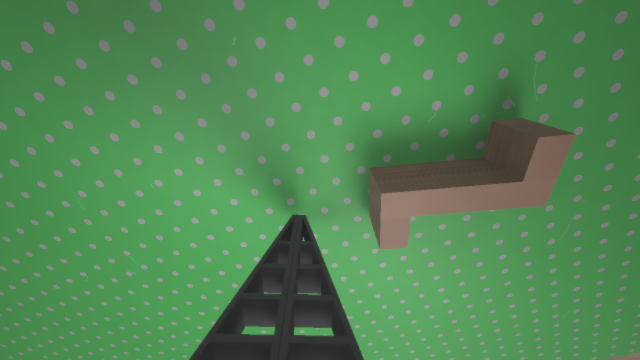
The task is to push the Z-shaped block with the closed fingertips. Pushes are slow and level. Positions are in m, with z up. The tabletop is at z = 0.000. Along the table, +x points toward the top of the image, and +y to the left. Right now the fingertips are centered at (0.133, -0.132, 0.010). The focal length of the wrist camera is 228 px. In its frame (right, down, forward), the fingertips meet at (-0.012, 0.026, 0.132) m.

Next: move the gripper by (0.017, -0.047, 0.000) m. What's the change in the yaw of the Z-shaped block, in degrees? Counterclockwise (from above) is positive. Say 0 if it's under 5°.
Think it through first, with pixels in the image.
The push goes from (299, 224) to (383, 200).
In the image, it goes mostly right.
The center of mass is at (449, 184). Projected to the push's height, it's at (445, 181).
The push's line passes through the center of mass.
Pushing right, through the center of mass, slides it with almost no turn.
Answer: 0

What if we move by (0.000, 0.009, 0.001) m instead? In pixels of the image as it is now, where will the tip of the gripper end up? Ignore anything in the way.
(283, 224)

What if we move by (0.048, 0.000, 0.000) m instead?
(295, 144)

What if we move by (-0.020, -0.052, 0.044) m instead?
(408, 323)
